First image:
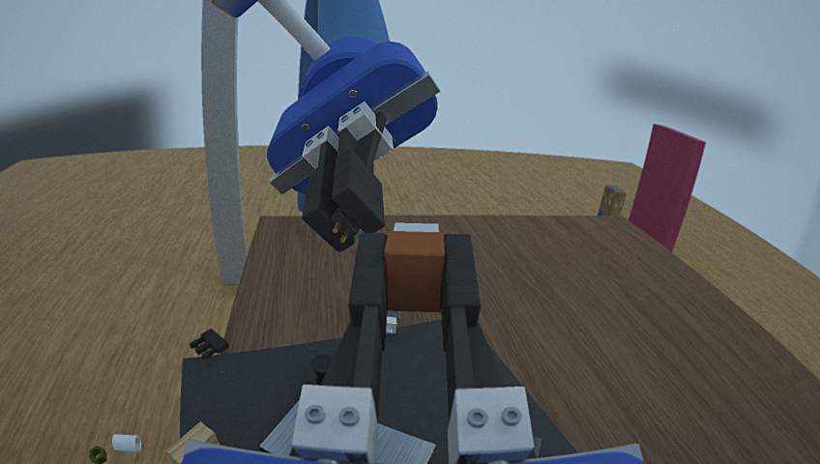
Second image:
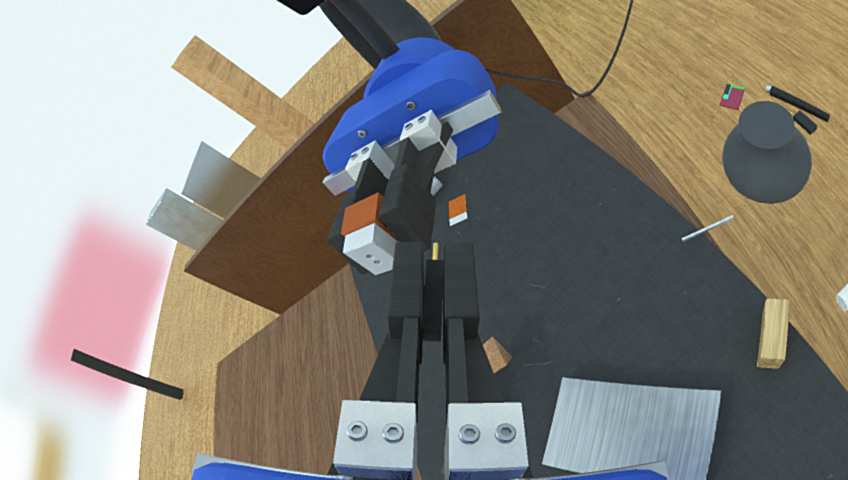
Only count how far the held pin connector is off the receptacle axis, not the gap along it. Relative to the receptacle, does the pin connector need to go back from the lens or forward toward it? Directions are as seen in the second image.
Back from the lens, 19.9 mm.
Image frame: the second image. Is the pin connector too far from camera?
No
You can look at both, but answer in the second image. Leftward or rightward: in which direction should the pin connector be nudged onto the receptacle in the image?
Leftward
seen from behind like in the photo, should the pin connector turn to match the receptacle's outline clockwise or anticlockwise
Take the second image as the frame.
anticlockwise
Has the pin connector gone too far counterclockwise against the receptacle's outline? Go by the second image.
No
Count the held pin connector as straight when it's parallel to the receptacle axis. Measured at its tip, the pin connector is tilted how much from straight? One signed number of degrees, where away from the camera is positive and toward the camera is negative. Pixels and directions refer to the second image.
-3°
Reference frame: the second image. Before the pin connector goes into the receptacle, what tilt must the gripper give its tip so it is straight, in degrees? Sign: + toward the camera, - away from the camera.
-3°
